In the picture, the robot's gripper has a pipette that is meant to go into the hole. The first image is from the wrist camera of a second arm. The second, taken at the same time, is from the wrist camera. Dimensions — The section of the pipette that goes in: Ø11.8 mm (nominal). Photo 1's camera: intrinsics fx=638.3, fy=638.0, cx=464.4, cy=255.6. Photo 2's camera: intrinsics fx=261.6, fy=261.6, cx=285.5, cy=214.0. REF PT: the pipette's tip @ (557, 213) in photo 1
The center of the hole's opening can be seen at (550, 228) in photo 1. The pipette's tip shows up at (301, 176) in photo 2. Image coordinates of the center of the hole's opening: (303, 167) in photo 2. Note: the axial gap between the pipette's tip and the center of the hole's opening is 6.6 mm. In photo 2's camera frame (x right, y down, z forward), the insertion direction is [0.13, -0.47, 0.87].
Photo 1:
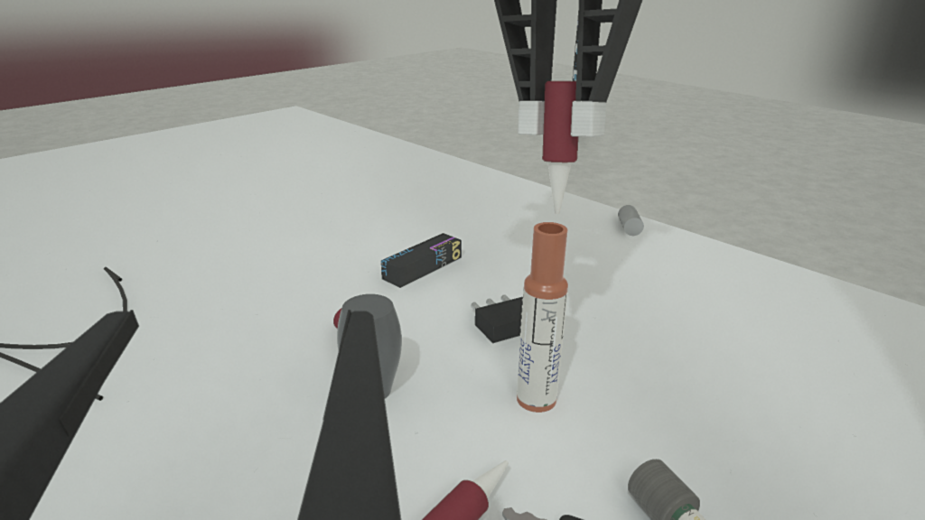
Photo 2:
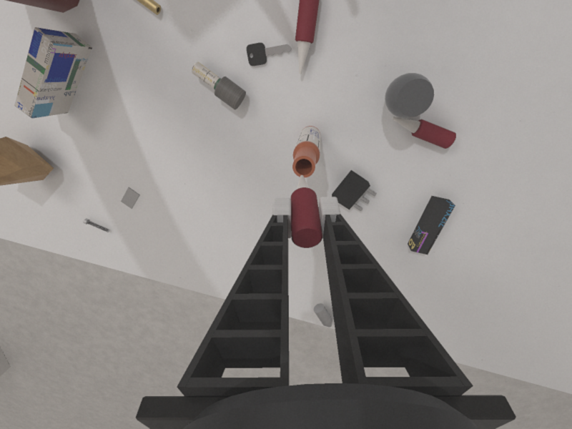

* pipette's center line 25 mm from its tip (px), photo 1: (559, 162)
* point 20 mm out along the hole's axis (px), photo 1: (553, 190)
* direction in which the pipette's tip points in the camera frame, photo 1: [-0.02, 0.98, 0.22]
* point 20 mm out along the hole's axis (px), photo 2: (301, 176)
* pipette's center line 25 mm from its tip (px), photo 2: (303, 196)
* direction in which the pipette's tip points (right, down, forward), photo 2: [0.00, -0.64, 0.77]
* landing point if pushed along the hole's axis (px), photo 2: (302, 173)
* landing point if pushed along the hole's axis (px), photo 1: (556, 225)

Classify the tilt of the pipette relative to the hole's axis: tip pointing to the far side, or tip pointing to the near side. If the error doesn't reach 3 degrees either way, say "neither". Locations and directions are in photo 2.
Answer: near side

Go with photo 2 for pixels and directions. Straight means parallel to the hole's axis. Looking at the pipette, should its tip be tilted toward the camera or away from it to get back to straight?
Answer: away

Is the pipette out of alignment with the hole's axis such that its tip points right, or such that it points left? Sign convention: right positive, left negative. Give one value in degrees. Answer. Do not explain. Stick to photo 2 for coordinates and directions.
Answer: -9

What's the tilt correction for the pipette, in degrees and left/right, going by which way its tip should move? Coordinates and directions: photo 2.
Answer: 9° right

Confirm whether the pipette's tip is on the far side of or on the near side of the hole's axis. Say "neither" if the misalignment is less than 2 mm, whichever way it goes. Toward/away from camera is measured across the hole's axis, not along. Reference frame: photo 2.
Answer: far side

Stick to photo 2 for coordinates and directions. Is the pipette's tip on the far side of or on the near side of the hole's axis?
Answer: far side

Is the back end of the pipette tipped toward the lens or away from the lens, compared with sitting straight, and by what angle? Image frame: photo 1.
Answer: Away from the lens, 14°

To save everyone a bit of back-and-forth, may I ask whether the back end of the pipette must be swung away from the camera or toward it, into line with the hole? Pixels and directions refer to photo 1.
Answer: Toward
